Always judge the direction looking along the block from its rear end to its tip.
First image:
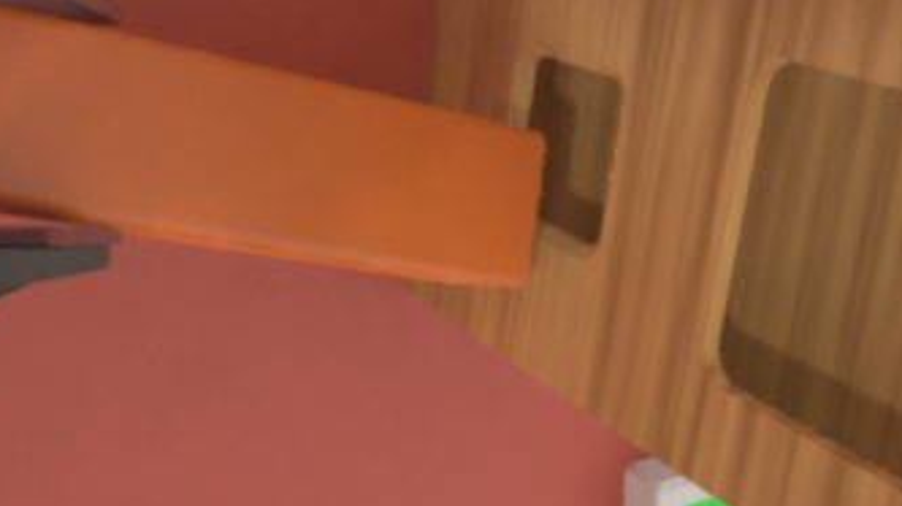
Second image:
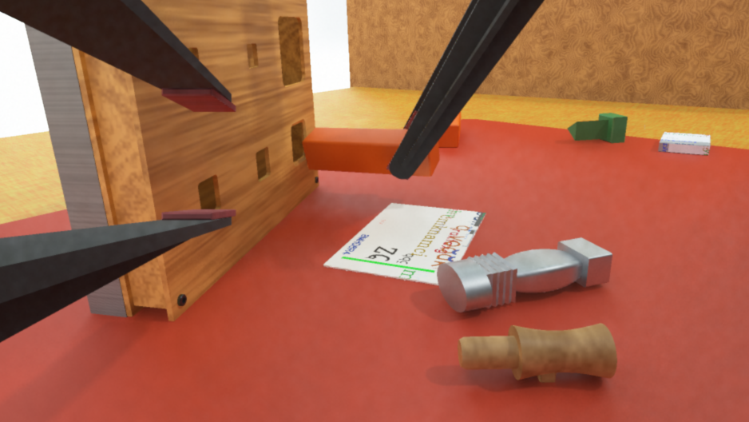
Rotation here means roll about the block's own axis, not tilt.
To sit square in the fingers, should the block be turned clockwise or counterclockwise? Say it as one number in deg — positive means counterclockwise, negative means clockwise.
0.3
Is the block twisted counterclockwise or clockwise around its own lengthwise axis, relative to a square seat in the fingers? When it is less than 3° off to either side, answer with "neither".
neither
